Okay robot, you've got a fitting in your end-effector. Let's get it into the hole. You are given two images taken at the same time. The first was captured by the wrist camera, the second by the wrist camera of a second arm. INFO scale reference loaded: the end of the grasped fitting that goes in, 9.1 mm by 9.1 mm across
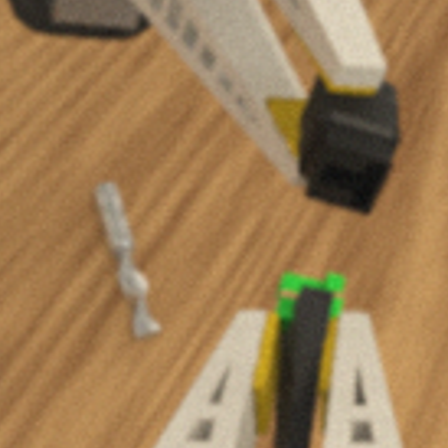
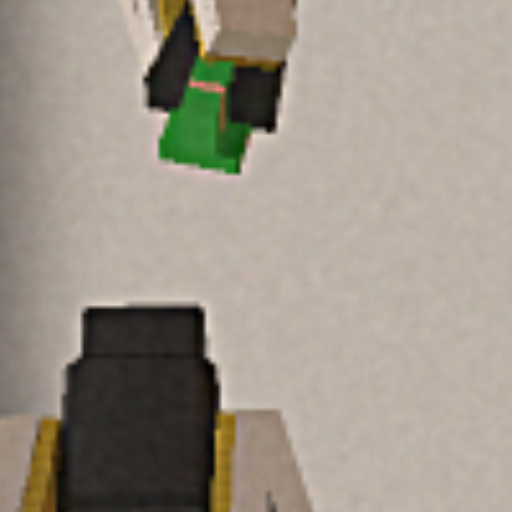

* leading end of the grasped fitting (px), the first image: [308, 284]
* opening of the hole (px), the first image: [348, 180]
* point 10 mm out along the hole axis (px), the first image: [349, 217]
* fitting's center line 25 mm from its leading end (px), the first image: [294, 424]
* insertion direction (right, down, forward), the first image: [-0.07, -0.68, 0.73]
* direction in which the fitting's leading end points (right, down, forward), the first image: [0.02, -0.83, 0.56]
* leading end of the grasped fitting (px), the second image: [197, 141]
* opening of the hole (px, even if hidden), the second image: [147, 340]
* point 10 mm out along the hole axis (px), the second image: [150, 264]
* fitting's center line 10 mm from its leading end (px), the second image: [220, 76]
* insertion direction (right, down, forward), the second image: [0.04, 0.82, -0.57]
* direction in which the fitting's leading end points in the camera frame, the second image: [-0.20, 0.80, -0.57]
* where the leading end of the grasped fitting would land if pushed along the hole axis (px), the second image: [194, 311]
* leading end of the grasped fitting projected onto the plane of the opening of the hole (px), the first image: [311, 195]
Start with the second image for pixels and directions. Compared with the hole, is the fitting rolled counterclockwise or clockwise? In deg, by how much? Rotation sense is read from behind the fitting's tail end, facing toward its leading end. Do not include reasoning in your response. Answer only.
counterclockwise, 3 deg
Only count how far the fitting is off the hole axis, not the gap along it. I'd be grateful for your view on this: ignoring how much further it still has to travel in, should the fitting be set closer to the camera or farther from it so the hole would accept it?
farther
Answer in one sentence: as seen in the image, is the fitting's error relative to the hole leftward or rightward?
Its error is rightward.
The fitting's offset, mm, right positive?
4.8 mm
